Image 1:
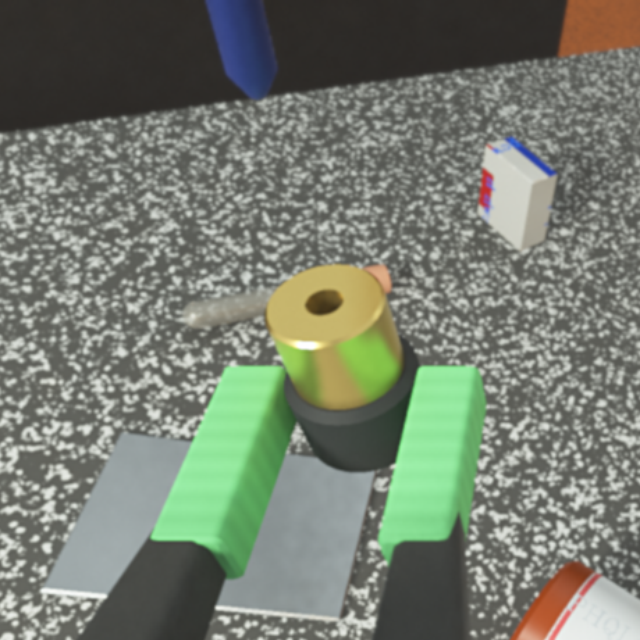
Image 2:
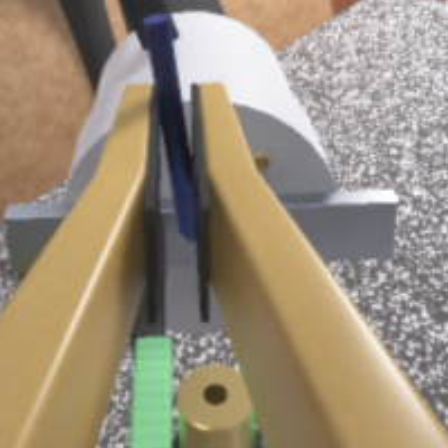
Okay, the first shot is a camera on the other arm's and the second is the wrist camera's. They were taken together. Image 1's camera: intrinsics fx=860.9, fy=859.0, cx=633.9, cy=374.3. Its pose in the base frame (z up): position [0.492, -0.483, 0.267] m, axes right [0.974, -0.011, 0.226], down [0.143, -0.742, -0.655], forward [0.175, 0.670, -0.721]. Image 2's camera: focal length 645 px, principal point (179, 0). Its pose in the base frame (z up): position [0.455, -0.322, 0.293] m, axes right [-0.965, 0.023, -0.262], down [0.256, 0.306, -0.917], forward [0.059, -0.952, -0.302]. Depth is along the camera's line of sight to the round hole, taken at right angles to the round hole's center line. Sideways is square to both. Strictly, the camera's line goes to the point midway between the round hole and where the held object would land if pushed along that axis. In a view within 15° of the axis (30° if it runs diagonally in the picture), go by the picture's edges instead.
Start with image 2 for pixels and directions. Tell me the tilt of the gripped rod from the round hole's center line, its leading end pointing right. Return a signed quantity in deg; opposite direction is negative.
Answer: 6
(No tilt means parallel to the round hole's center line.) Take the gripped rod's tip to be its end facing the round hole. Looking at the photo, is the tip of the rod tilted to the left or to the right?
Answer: To the right.
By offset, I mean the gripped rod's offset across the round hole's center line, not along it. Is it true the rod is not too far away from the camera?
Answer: No
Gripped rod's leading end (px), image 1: (258, 95)
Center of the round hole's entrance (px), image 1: (324, 302)
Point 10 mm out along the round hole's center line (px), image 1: (298, 235)
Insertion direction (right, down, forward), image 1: [0.00, 0.65, 0.76]
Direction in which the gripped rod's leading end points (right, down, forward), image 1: [-0.10, 0.64, 0.76]
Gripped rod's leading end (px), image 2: (192, 240)
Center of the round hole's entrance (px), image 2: (215, 394)
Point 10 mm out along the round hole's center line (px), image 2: (214, 348)
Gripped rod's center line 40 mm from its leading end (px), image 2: (156, 18)
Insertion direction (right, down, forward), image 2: [0.04, 0.96, 0.28]
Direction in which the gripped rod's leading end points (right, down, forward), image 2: [0.14, 0.95, 0.28]
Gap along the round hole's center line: 29 mm
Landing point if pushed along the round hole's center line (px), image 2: (197, 376)
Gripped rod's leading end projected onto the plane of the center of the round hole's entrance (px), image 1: (344, 325)
